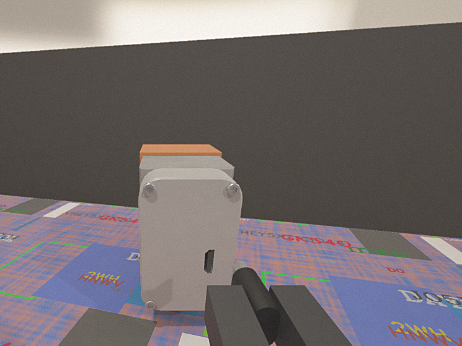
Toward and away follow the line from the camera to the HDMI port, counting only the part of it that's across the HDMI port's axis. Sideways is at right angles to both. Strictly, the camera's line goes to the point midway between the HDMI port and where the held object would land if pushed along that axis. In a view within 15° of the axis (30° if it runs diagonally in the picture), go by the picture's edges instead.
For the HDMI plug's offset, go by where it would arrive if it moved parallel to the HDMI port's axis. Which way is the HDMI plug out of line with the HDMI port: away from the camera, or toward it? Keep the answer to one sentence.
It is out of line toward the camera.
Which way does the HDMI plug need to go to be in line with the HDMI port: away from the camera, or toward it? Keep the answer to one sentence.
It needs to go away from the camera.
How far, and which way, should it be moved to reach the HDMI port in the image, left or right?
9.8 mm left
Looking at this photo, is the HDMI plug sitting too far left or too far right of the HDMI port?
It's sitting too far right.
